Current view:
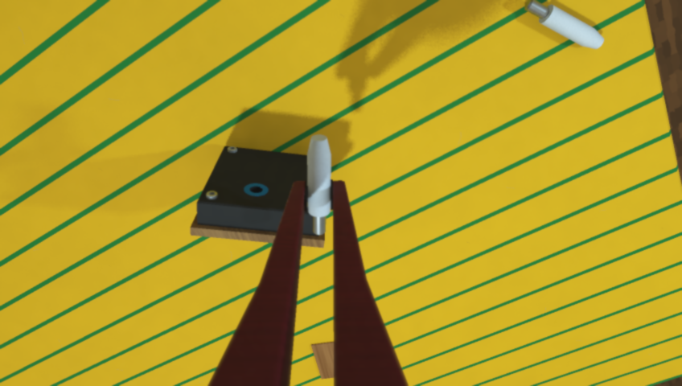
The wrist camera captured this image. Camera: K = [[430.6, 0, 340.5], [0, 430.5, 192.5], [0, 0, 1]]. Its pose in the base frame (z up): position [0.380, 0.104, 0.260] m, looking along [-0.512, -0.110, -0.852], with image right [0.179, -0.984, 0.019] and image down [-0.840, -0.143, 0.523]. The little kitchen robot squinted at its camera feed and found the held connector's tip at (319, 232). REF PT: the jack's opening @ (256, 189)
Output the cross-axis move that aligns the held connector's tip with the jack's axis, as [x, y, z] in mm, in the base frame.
[-1.4, 30.9, -29.3]
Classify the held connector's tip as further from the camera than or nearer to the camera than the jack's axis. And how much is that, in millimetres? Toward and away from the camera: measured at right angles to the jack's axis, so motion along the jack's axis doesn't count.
Nearer, 31 mm
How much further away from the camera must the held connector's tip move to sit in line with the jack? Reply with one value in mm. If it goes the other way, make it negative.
31
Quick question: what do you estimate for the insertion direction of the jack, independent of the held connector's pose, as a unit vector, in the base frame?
[-1.00, -0.04, 0.00]
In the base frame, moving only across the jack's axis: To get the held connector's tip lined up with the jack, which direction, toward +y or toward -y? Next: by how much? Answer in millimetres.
+y, 31 mm
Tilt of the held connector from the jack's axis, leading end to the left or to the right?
Right
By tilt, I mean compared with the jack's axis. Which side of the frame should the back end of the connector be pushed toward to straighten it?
Right
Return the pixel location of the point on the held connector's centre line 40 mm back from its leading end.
(319, 146)
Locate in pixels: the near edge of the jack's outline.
(255, 193)
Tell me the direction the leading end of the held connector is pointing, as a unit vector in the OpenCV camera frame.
[-0.02, 0.85, 0.52]
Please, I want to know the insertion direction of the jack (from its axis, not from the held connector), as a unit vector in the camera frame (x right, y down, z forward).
[-0.14, 0.85, 0.52]
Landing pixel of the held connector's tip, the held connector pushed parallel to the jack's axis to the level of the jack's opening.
(319, 232)
